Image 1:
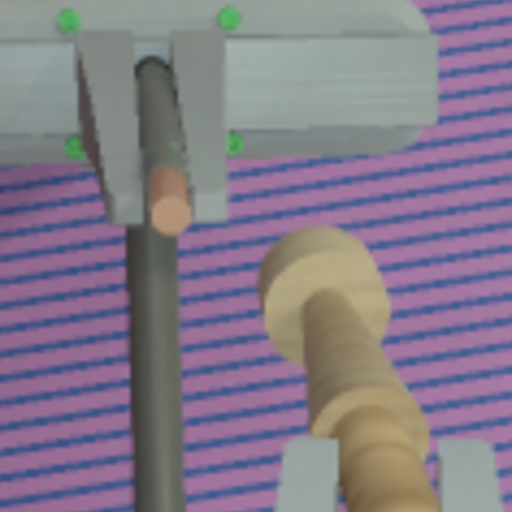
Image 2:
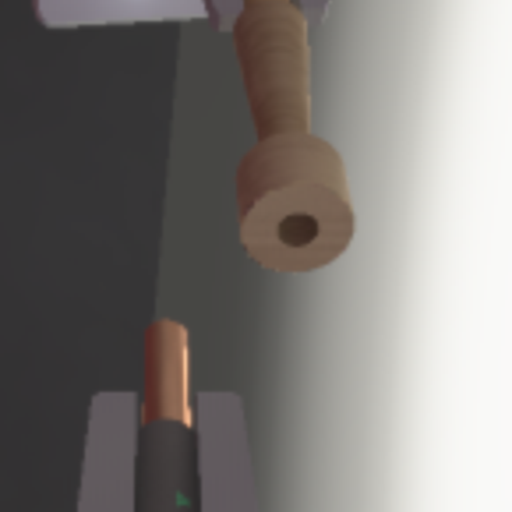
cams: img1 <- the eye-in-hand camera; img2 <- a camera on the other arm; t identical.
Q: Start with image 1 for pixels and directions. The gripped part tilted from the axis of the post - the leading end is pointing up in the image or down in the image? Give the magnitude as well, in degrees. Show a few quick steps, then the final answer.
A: Leading end at (317, 282)
50 mm back along its center line: (364, 424)
If it were straight, that would be at (368, 407)
The difference has a component of 16.8 px down in the image
At about 8.51 px/mm, that's 16.8 / 8.51 = 2.0 mm
Its rear end leans asin(2.0 / 50) = 2° that way, so its leading end points up in the image
Answer: up, 2°
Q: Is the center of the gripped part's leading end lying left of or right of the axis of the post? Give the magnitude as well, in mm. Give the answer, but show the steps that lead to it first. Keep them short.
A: Leading end at (317, 282), post at (171, 215)
Gap along the axis ≈ 16.2 mm
Pushed straight on, it lands at (304, 252)
Its miss has a component of 132.6 px right
Scale that way ≈ 6.95 px/mm
Offset = 132.6 / 6.95 = 19.1 mm
Answer: right, 19.1 mm
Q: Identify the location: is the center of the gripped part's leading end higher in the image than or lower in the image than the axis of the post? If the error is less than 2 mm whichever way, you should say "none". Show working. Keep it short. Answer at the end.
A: Leading end at (317, 282), post at (171, 215)
Gap along the axis ≈ 16.2 mm
Pushed straight on, it lands at (304, 252)
Its miss has a component of 41.0 px down in the image
Scale that way ≈ 6.69 px/mm
Offset = 41.0 / 6.69 = 6.1 mm
Answer: lower
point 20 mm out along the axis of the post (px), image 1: (176, 251)
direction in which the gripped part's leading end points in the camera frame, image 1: [-0.12, -0.35, 0.93]
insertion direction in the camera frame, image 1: [-0.13, -0.32, 0.94]
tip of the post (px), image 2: (165, 336)
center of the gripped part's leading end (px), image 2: (297, 230)
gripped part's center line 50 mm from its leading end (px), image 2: (272, 47)
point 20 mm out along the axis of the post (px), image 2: (164, 248)
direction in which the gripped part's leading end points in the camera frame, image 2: [0.01, 0.65, -0.76]
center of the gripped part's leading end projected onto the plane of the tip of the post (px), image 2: (307, 301)
